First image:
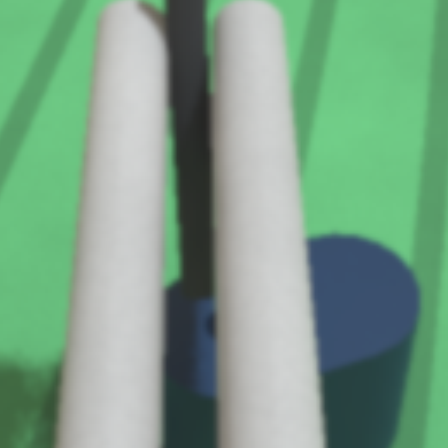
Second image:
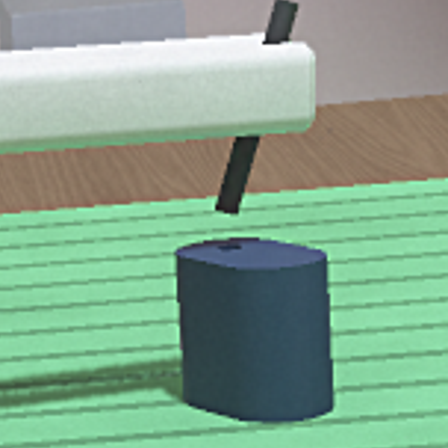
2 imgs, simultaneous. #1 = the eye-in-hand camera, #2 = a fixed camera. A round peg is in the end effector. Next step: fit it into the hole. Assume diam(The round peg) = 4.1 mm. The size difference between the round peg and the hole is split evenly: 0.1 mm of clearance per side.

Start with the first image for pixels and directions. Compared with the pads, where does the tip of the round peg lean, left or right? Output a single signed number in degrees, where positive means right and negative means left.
3

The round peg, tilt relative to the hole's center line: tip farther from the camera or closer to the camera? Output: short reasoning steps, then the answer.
Tip at (200, 290)
30 mm back along its center line: (185, 17)
If it were straight, that would be at (191, 74)
The difference has a component of 73.7 px farther from the camera
At about 6.88 px/mm, that's 73.7 / 6.88 = 10.7 mm
Its back end leans asin(10.7 / 30) = 21° that way, so its tip points closer to the camera
Answer: closer

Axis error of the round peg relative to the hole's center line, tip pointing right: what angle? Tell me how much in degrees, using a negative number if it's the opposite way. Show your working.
Tip at (200, 290)
30 mm back along its center line: (185, 17)
If it were straight, that would be at (191, 74)
The difference has a component of 5.0 px left
At about 10.91 px/mm, that's 5.0 / 10.91 = 0.5 mm
Its back end leans asin(0.5 / 30) = 1° that way, so its tip points right
Answer: 1

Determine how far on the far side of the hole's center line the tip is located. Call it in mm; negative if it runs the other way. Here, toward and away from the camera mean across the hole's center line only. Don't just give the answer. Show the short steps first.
The first image: tip at (200, 290), hole at (224, 325)
The second image: tip at (225, 212), hole at (229, 247)
Let g be the gap along the axis, d the offset away from the first image's camera, and s the offset to the right in the first image
s ≈ -2.5 mm
In the first image it looks 3.7 mm out along the axis: 0.61 g + 0.79 d + 0.01 s = 3.7
In the second image it looks 6.0 mm out along the axis: 0.98 g + 0.05 d - 0.18 s = 6.0
Solving: g = 5.6 mm, d = 0.4 mm
Answer: 0.4
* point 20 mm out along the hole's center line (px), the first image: (222, 199)
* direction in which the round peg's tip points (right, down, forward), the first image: [0.05, 0.94, 0.35]
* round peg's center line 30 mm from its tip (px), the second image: (276, 39)
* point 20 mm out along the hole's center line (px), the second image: (223, 130)
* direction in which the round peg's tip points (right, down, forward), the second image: [-0.27, 0.93, 0.23]
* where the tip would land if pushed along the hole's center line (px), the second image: (227, 244)
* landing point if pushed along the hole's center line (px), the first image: (201, 322)

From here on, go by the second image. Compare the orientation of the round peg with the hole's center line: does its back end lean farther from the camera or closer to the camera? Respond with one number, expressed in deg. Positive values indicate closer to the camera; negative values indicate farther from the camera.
-7

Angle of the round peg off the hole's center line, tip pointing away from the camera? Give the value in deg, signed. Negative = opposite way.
-7
